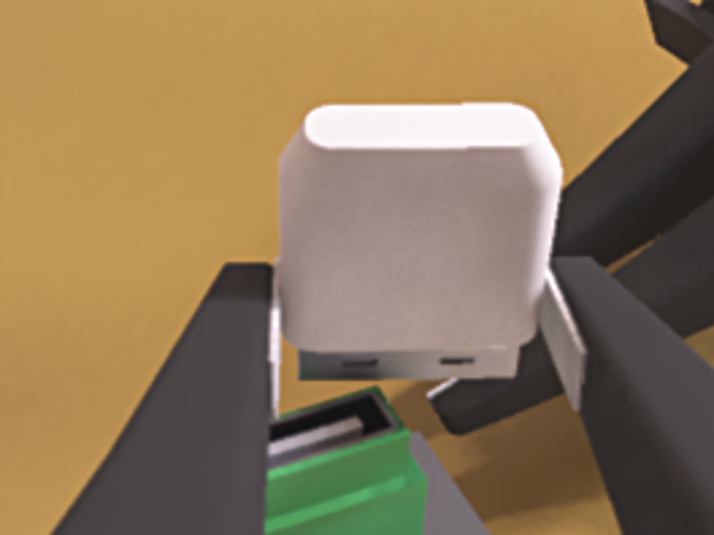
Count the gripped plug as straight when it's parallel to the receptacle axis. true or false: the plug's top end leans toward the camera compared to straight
true
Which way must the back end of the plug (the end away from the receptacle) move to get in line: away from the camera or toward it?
Away from the camera
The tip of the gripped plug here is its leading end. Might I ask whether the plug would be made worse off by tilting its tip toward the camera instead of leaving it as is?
No
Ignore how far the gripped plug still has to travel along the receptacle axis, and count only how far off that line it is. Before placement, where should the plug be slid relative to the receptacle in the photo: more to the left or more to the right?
It should be slid more to the left.
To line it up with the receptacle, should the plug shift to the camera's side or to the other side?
the camera's side
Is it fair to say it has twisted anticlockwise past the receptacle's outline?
No
